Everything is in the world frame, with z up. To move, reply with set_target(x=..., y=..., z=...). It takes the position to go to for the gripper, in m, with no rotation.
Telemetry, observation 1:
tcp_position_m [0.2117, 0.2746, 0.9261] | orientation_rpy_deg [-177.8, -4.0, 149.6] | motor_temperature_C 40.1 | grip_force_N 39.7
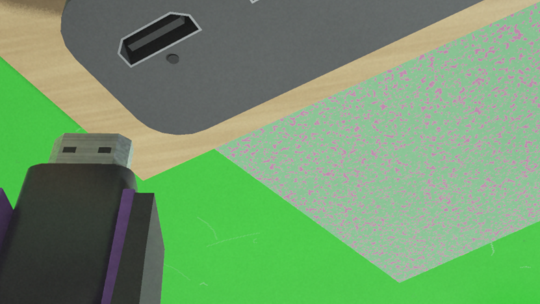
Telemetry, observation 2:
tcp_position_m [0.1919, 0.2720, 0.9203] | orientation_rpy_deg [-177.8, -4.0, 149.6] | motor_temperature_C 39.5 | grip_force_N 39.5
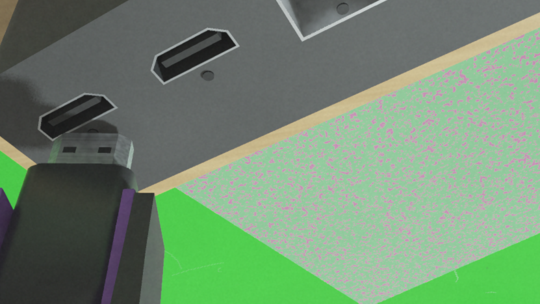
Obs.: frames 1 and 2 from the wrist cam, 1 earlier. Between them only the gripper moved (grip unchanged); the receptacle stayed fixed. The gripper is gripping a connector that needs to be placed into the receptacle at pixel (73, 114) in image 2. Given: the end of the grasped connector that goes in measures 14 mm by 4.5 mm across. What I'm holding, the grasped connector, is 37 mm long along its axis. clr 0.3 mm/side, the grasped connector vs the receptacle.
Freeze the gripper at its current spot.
set_target(x=0.1919, y=0.2720, z=0.9203)
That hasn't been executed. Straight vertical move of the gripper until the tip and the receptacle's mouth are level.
set_target(x=0.1919, y=0.2720, z=0.9181)
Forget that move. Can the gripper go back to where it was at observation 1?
set_target(x=0.2117, y=0.2746, z=0.9261)
